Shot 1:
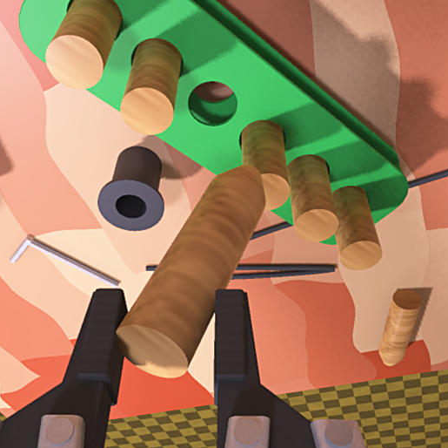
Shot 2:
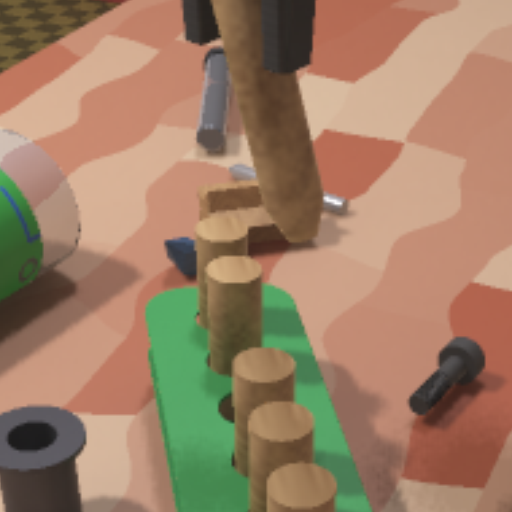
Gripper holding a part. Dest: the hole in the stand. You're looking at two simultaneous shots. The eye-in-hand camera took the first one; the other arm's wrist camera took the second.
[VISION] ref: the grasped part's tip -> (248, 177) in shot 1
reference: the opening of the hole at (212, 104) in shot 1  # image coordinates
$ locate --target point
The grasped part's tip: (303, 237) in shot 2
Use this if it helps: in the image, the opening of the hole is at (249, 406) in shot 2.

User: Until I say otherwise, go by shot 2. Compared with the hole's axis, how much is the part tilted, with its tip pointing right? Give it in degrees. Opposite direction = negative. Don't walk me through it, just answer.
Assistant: 14.0

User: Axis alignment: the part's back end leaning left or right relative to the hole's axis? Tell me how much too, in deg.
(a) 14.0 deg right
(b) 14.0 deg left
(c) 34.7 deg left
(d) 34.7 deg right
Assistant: b

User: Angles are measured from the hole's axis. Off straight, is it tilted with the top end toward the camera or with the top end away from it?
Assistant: Top away
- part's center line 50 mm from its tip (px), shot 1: (174, 309)
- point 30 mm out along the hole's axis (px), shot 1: (210, 152)
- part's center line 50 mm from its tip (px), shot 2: (255, 39)
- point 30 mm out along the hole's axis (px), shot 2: (248, 318)
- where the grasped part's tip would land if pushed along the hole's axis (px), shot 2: (300, 407)
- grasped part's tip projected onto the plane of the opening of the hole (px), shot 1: (244, 80)

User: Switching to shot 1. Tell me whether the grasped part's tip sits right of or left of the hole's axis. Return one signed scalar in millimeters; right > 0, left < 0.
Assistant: 11

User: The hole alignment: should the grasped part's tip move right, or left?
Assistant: left
